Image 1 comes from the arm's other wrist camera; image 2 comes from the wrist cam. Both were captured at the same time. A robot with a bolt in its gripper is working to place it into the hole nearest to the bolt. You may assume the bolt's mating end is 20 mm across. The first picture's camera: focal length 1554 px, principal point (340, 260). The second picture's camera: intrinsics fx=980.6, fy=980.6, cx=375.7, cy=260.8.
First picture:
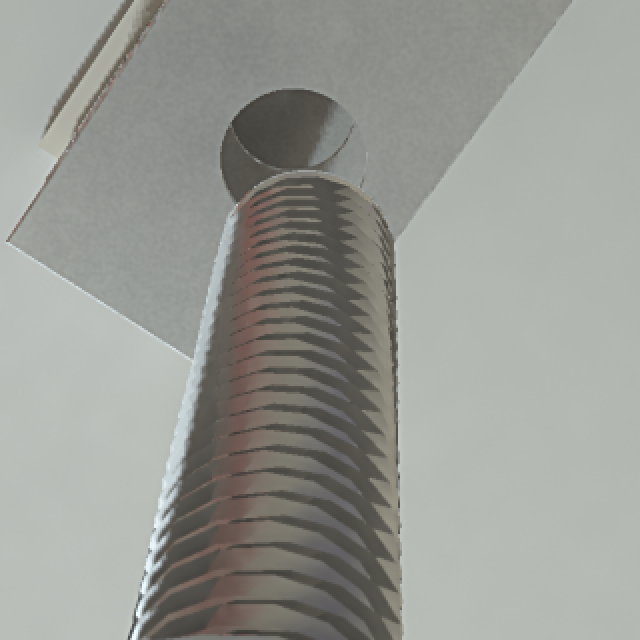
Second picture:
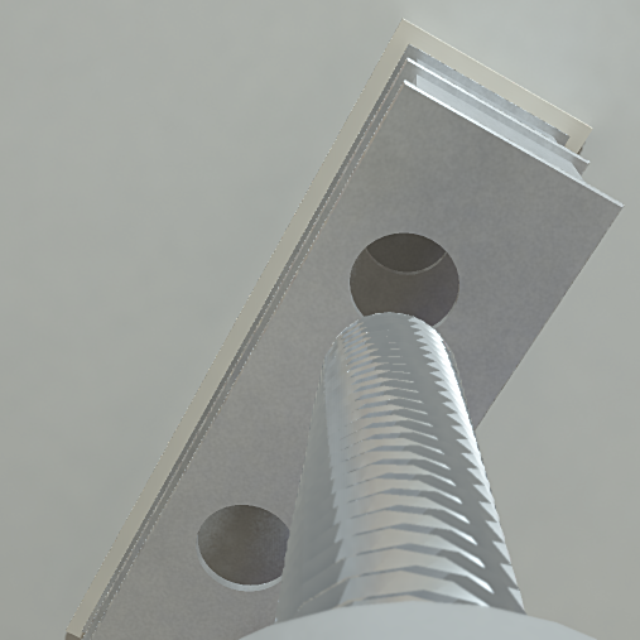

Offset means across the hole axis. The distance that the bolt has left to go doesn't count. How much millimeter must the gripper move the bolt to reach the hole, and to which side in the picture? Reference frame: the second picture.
1.5 mm to the right

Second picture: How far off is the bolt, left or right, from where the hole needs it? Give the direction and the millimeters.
1.5 mm left

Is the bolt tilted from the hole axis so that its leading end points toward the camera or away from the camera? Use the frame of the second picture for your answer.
away

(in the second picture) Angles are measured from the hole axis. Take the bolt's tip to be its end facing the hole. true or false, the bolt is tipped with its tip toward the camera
false
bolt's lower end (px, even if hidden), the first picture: (308, 247)
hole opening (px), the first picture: (293, 161)
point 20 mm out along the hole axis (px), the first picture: (294, 196)
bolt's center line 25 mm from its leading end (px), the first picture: (298, 345)
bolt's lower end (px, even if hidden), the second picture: (389, 375)
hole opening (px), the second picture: (404, 286)
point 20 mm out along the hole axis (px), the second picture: (402, 325)
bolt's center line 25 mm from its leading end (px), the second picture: (391, 437)
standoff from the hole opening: 41.3 mm
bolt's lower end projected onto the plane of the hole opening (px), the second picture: (396, 283)
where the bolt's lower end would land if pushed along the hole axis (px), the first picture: (303, 166)

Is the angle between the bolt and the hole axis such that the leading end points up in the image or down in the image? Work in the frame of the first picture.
up
